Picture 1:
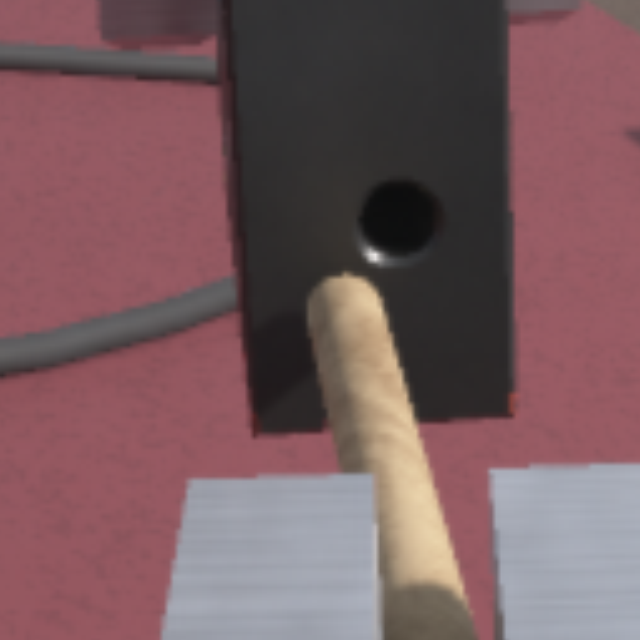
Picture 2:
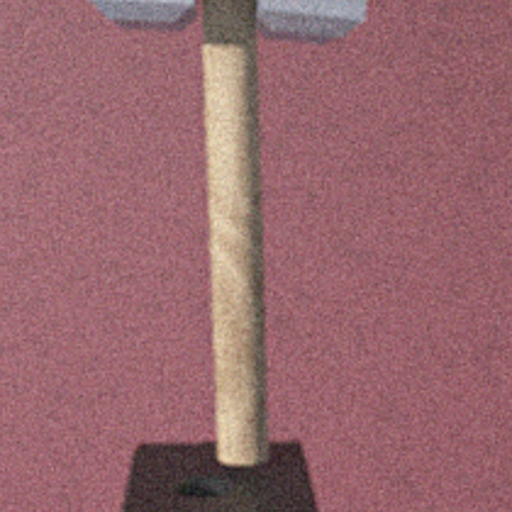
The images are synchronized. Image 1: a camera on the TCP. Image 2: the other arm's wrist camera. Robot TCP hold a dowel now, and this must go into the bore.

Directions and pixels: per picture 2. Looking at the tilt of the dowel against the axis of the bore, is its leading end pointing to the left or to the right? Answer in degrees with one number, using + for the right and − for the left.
1
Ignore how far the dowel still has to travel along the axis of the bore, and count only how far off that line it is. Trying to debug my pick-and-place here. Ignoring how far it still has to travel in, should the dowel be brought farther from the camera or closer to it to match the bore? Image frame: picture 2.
Closer
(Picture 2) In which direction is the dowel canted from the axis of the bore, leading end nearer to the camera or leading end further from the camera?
Nearer
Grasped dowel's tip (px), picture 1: (343, 310)
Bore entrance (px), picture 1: (398, 223)
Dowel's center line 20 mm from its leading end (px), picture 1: (386, 478)
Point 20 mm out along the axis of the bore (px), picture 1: (442, 364)
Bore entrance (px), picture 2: (203, 486)
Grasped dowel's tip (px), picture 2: (243, 457)
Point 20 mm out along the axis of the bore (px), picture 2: (197, 235)
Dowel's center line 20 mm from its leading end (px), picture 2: (236, 215)
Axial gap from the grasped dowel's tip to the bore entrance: 0.9 mm
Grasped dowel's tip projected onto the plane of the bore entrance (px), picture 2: (243, 467)
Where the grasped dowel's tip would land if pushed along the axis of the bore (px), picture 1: (342, 304)
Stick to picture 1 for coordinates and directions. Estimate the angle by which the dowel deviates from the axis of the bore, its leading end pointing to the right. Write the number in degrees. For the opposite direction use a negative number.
-1
